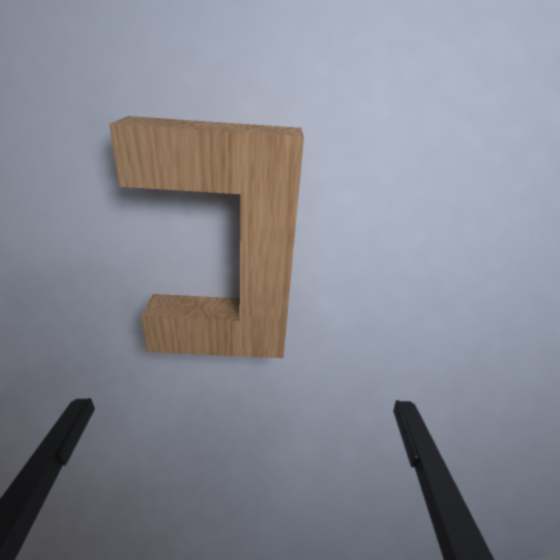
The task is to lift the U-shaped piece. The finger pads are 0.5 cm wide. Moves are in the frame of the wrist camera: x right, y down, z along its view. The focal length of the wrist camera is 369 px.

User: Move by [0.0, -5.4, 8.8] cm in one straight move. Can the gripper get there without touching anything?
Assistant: Yes

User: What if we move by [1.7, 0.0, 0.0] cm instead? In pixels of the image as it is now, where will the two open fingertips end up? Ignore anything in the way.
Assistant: [145, 403] and [445, 405]

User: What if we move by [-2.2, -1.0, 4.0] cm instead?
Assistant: [88, 347] and [314, 349]
